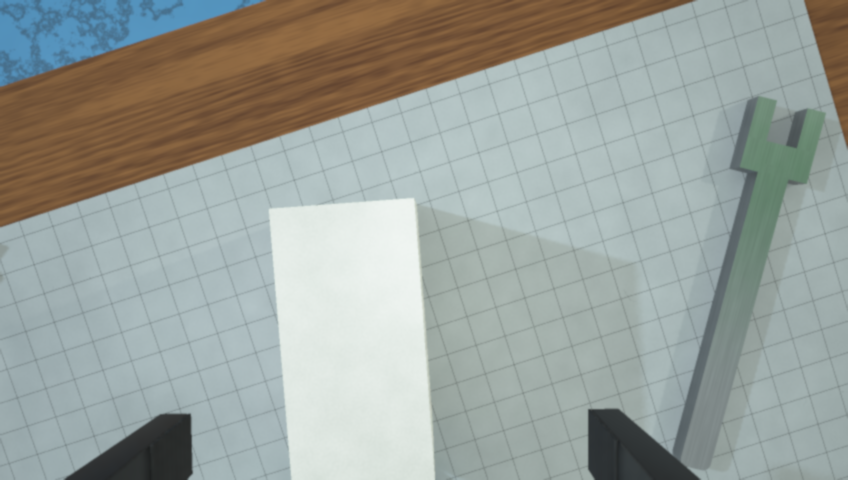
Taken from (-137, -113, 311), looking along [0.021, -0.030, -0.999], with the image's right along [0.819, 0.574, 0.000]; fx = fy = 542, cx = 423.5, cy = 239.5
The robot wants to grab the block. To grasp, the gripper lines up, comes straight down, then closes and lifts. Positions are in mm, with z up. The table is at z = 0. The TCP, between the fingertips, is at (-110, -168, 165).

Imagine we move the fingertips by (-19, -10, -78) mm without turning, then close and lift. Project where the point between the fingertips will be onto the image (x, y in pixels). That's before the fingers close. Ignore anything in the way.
(350, 357)

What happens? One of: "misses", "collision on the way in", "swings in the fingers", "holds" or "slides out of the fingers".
misses
